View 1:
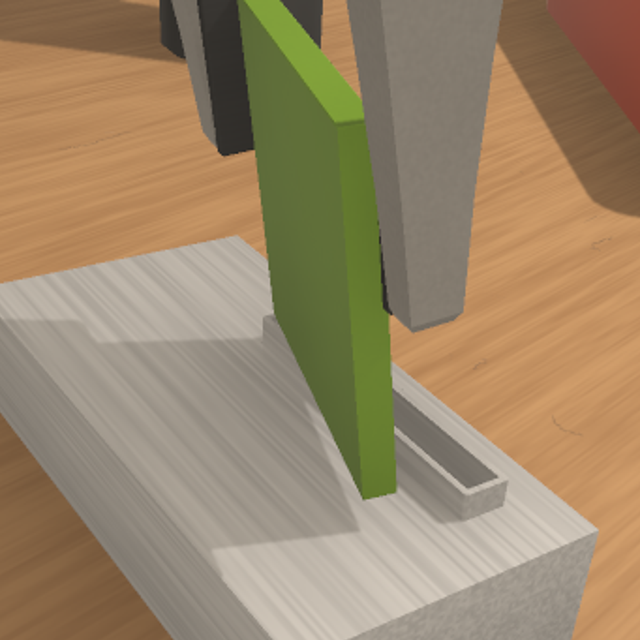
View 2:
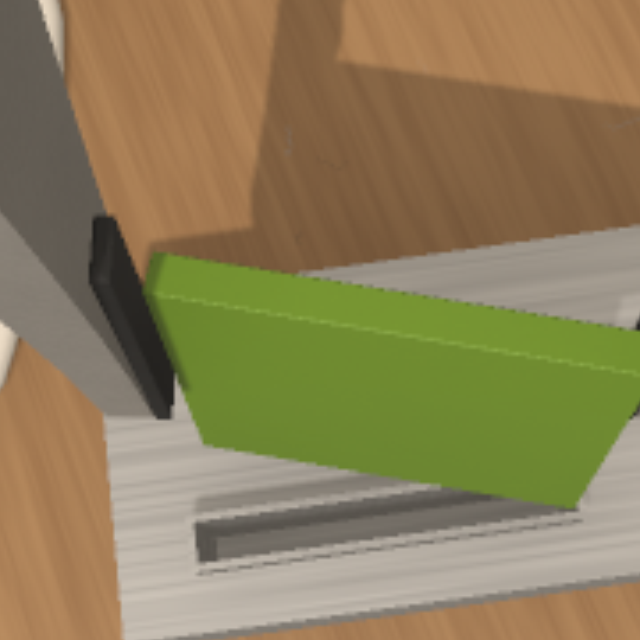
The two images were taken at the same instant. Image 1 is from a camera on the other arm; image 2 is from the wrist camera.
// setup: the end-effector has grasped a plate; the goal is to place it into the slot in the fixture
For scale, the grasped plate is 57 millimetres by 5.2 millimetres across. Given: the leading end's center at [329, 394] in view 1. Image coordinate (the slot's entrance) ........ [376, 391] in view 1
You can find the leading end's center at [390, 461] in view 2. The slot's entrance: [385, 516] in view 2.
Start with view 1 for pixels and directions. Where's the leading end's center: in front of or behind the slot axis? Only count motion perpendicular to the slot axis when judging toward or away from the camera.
in front
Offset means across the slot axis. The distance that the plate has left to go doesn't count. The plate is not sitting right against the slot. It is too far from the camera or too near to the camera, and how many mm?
Too near to the camera, by 3.4 mm.
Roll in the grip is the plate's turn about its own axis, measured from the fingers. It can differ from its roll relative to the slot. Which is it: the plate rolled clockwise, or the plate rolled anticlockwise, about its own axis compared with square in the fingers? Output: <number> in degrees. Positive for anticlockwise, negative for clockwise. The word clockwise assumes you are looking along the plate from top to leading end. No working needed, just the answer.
-10
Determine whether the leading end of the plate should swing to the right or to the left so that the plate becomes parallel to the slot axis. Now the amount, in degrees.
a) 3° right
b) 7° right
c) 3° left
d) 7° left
d
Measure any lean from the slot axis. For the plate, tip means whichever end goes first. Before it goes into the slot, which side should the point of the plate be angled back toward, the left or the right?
It should be angled back toward the left.
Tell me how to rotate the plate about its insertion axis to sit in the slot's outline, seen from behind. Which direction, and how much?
Counterclockwise, 18 degrees
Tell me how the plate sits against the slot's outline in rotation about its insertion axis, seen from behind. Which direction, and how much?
Clockwise, 18 degrees
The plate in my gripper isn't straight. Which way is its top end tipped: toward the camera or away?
Toward the camera.
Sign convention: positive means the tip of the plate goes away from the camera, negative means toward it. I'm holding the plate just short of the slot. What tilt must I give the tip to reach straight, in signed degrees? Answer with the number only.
-2
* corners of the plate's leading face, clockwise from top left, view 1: [274, 314], [302, 309], [397, 493], [363, 501]
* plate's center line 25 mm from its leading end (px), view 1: [317, 257]
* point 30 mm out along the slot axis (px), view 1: [391, 225]
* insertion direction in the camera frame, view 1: [-0.11, 0.78, 0.61]
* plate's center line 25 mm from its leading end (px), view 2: [393, 406]
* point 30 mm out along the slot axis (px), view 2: [381, 486]
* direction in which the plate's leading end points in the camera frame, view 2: [0.00, 0.34, 0.94]
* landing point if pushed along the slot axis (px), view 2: [390, 461]
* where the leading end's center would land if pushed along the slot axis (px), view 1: [328, 398]
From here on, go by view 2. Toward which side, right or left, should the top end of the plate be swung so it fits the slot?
left
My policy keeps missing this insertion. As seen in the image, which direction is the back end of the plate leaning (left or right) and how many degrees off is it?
Right, 2 degrees
